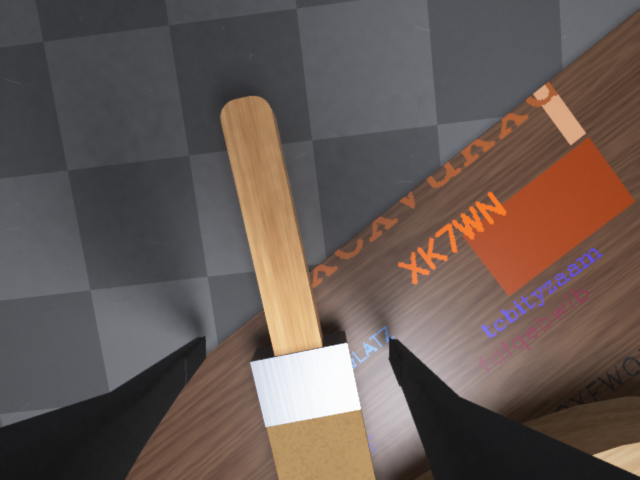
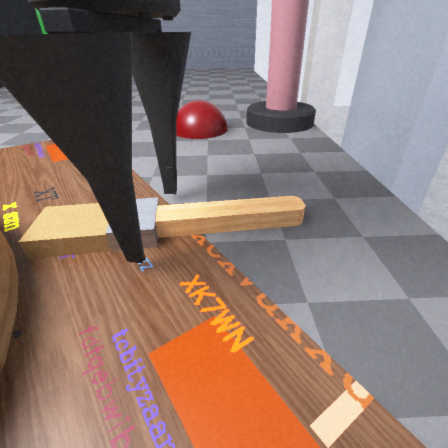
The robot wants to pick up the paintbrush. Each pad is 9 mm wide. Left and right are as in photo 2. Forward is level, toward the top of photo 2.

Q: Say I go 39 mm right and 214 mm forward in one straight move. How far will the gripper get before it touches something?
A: About 16 mm
